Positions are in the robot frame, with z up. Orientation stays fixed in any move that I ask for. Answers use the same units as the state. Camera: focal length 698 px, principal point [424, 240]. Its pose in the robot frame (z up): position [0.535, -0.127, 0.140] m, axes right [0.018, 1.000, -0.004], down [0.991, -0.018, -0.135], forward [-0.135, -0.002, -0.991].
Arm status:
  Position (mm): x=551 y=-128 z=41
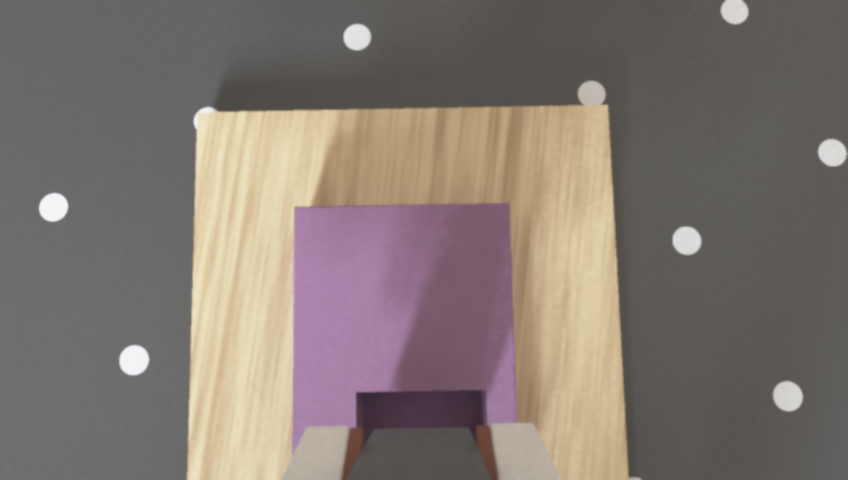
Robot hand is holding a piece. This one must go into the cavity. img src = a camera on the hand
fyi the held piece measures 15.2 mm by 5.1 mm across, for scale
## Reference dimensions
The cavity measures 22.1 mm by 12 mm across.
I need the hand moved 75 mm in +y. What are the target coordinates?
x=551 y=-53 z=41
